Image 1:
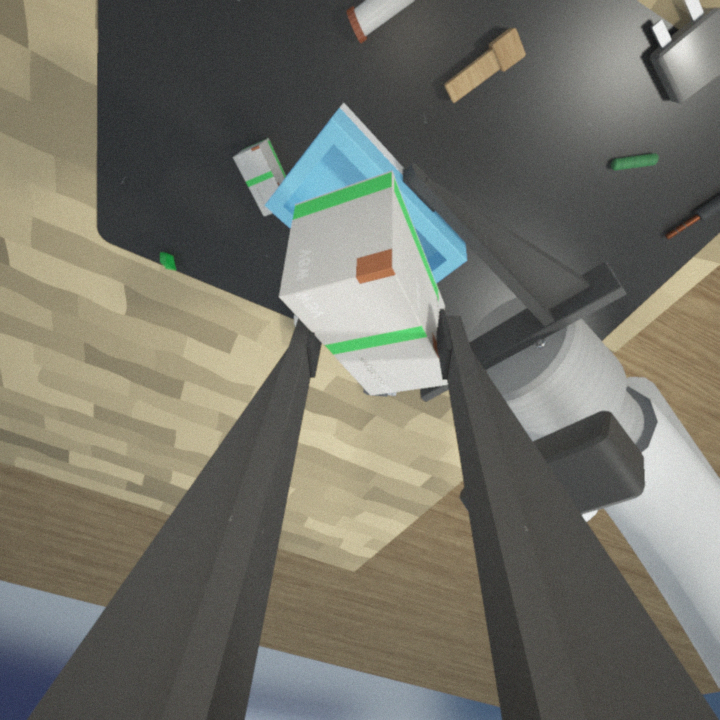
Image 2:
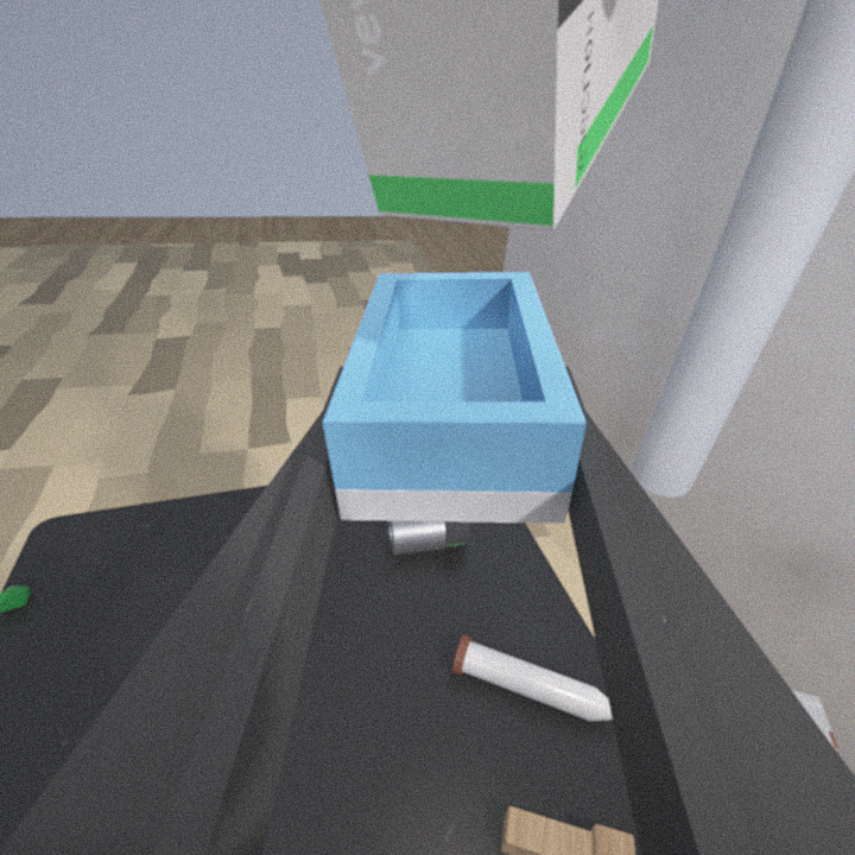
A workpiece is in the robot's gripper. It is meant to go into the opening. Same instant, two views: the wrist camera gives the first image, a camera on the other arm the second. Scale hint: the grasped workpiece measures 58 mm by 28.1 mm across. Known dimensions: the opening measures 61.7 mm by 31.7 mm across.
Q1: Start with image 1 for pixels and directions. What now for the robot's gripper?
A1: Tilt the workpiece's rear end 9.3° left and 15.8° to the near side, pivoting on its leading end. Twist it 26.0° counterclockwise, as seen from its rear end. Shift the workpiece 7.1 mm left and 10.8 mm to the far side. Then slide it straight in.
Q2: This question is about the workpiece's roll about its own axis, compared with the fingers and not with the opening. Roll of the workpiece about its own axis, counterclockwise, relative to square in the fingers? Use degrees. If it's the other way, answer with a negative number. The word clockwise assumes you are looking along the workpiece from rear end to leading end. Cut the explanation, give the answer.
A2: 21.1
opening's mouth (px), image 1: (366, 233)
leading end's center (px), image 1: (380, 260)
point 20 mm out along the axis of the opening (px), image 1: (359, 258)
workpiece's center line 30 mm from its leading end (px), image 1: (378, 340)
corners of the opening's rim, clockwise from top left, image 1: (333, 143), (447, 260), (391, 303), (282, 206)
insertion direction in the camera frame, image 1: [0.14, -0.68, 0.72]
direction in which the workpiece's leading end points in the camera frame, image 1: [0.04, -0.87, 0.49]
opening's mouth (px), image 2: (453, 326)
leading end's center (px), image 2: (527, 132)
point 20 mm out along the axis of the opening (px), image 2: (453, 232)
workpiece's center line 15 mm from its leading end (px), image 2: (525, 25)
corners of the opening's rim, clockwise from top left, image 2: (396, 279), (511, 278), (546, 402), (361, 401)
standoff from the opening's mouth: 36.8 mm
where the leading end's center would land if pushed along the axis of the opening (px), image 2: (511, 327)
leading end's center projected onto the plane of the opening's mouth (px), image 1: (390, 213)
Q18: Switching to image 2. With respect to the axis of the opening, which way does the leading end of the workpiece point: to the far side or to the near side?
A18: far side
